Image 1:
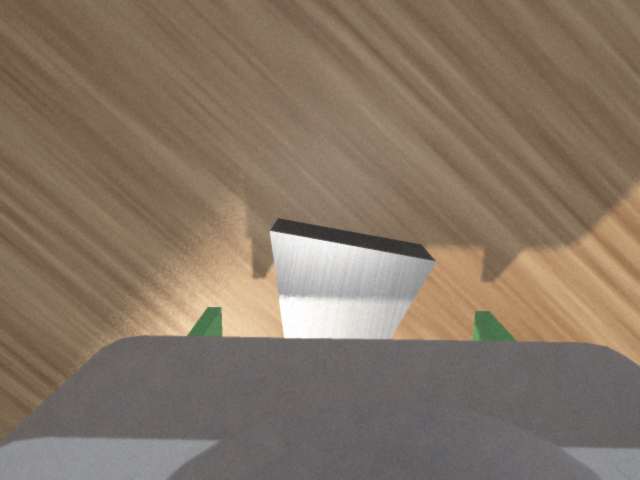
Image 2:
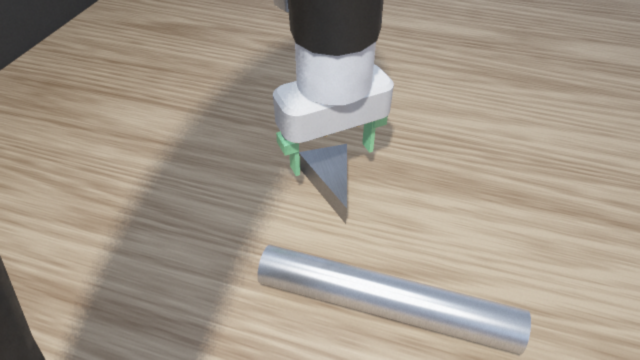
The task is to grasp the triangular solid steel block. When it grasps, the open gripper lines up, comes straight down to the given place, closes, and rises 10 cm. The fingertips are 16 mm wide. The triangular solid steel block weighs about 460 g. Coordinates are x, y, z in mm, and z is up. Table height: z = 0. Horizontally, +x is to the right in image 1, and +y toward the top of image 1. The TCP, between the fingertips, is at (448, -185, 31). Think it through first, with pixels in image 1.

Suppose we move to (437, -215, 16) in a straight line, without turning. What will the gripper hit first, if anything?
Path of the gripper's tip: (347, 331) to (315, 391)
Height above the table: 31 mm to 16 mm
Nothing is in the way.
Answer: Nothing
